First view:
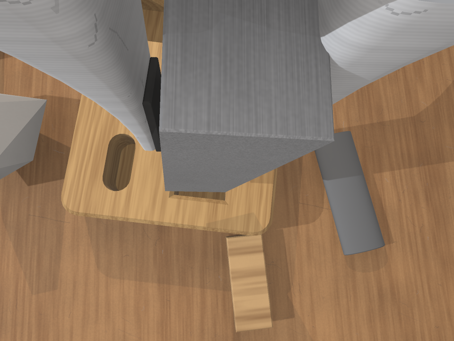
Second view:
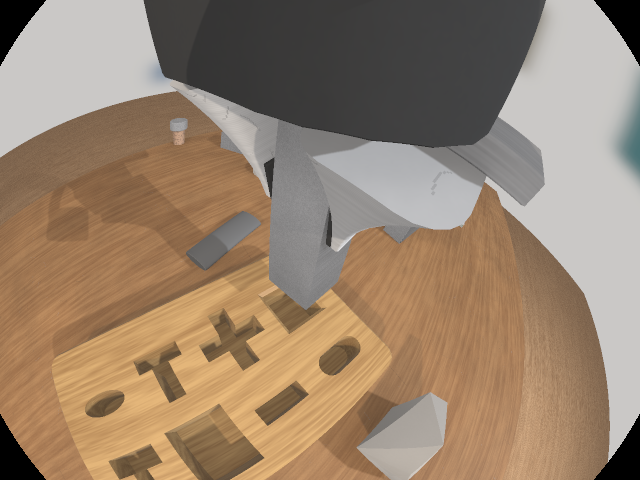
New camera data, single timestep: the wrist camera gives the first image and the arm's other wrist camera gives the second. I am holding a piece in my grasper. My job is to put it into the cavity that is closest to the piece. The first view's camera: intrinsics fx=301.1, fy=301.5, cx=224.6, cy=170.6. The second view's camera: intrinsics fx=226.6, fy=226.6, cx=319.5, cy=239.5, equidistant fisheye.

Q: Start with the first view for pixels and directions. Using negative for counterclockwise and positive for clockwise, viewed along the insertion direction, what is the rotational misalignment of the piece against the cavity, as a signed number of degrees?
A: -6.4°
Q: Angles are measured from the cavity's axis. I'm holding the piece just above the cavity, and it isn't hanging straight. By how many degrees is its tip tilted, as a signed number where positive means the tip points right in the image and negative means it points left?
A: -8.4°
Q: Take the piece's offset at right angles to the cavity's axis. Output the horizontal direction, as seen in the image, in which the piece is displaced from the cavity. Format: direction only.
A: left
